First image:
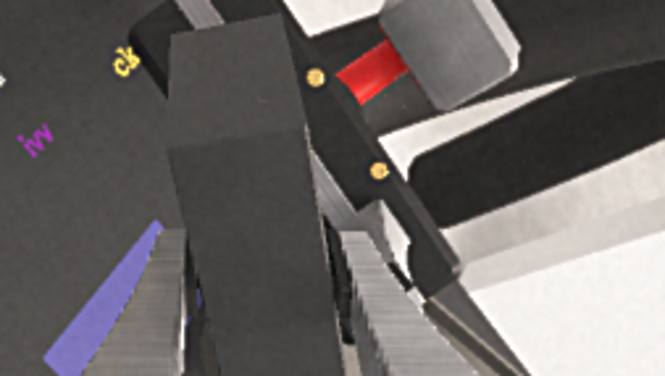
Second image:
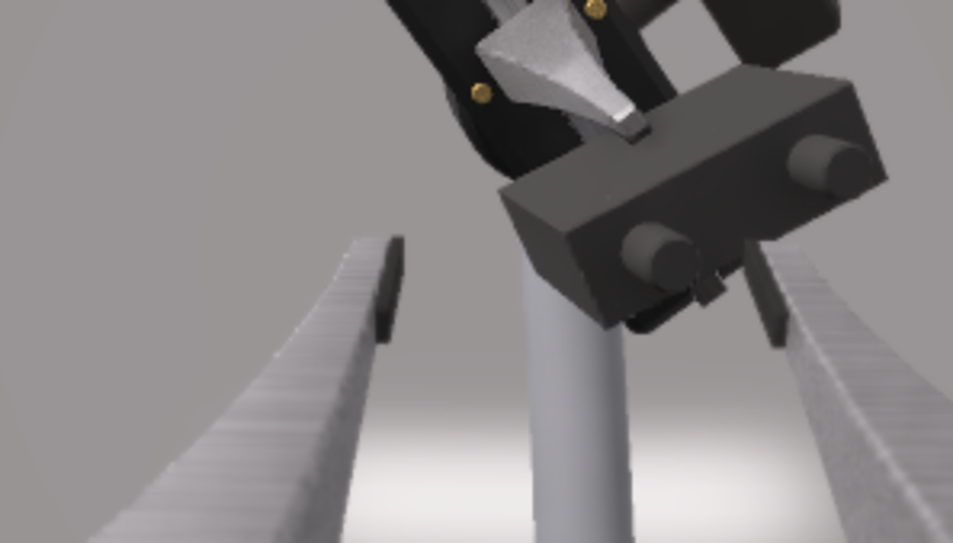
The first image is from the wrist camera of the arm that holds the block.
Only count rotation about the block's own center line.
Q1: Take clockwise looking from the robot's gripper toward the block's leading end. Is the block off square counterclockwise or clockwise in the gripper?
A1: counterclockwise

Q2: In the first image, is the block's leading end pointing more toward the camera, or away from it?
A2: away

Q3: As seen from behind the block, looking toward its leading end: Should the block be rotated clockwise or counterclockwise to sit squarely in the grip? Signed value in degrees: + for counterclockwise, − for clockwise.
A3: -11
